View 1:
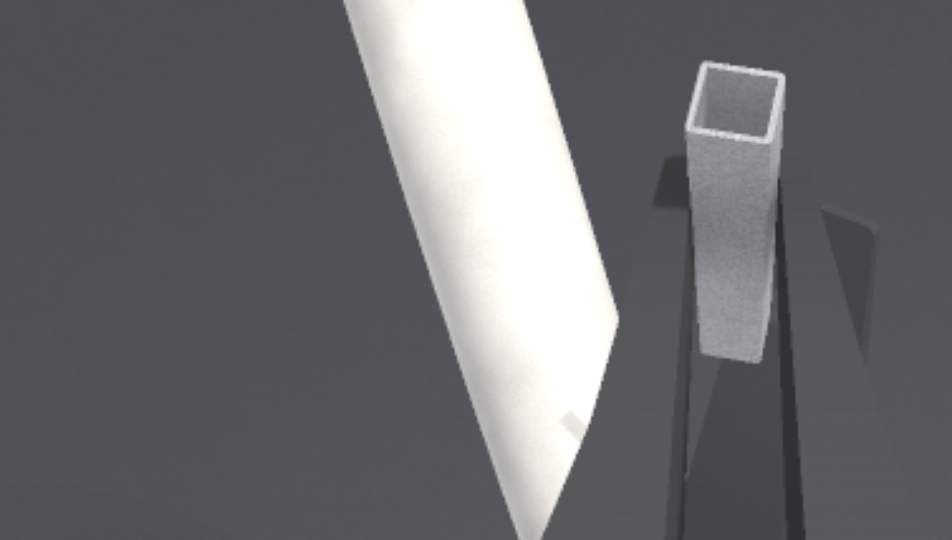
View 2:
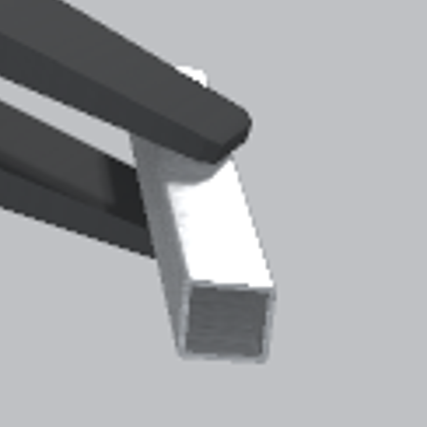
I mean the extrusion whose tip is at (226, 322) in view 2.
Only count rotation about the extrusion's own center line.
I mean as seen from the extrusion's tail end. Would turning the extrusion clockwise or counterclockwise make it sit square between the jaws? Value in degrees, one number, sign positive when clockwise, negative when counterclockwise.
-11
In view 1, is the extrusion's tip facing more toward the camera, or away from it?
Away
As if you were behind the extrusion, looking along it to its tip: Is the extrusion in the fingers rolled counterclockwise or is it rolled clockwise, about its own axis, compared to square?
Clockwise
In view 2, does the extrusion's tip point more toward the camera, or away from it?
Toward
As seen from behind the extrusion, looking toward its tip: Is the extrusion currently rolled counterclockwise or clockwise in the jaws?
Clockwise
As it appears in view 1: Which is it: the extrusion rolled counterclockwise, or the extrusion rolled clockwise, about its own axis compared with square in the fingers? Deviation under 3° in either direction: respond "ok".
Clockwise
